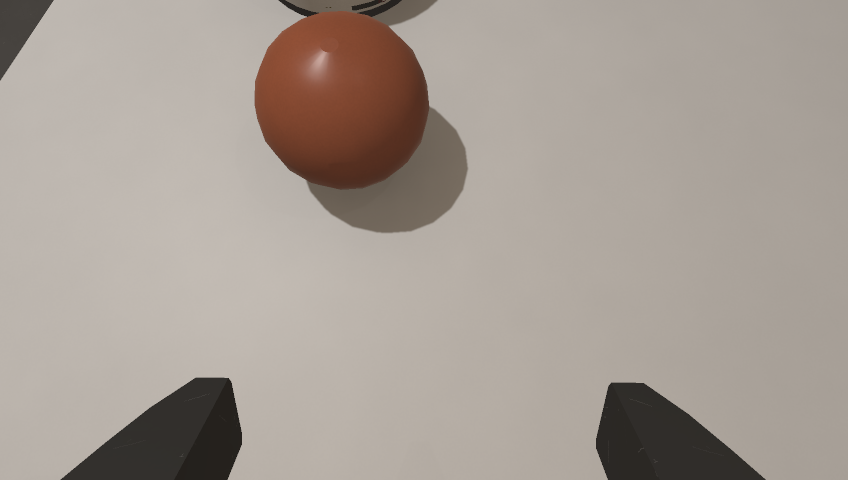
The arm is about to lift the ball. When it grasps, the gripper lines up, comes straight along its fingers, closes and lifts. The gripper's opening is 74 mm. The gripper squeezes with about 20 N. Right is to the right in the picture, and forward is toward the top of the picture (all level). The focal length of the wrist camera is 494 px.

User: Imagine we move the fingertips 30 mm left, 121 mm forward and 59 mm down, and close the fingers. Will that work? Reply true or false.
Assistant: true

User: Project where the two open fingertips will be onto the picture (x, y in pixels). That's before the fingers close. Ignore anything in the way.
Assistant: (250, 83) and (437, 85)
